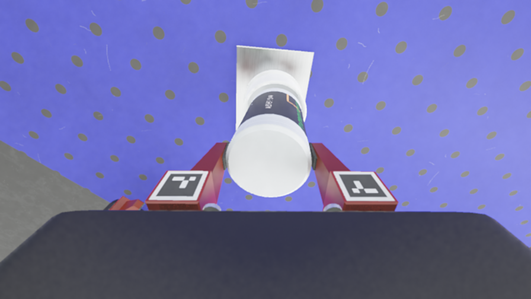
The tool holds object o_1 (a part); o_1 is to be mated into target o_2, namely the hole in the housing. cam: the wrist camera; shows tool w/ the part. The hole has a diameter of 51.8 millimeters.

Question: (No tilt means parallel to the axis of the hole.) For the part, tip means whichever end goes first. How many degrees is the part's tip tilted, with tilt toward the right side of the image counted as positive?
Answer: 5°
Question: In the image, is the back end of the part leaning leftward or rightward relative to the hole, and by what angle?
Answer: Leftward, 5°
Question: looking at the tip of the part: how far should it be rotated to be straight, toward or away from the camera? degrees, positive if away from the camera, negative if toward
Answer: -2°
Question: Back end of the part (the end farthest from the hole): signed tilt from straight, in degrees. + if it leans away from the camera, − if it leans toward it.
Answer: -2°
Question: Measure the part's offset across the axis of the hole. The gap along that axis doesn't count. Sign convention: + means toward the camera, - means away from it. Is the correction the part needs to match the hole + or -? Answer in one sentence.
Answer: The correction is -.
